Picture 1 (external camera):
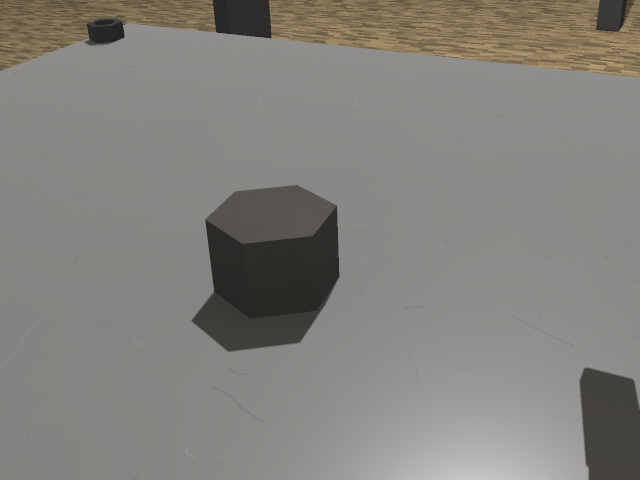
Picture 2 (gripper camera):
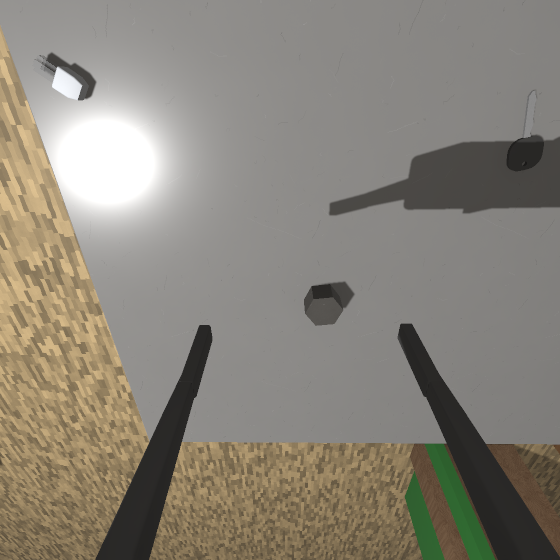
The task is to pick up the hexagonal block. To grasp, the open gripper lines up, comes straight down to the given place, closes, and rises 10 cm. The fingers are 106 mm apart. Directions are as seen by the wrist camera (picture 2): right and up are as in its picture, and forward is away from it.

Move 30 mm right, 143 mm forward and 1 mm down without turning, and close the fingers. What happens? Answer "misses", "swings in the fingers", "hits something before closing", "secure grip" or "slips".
secure grip

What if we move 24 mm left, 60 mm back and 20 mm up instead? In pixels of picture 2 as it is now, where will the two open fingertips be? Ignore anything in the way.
(118, 305) and (394, 302)

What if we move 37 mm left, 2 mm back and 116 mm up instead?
(145, 129) and (332, 125)

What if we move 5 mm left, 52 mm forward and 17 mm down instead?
(219, 343) and (364, 342)

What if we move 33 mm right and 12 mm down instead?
(269, 352) and (457, 351)

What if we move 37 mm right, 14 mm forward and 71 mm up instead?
(276, 213) and (450, 211)

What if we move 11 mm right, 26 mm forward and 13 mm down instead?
(236, 345) and (400, 344)

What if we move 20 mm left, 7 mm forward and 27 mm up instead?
(180, 284) and (359, 282)

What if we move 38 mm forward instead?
(223, 323) and (377, 321)
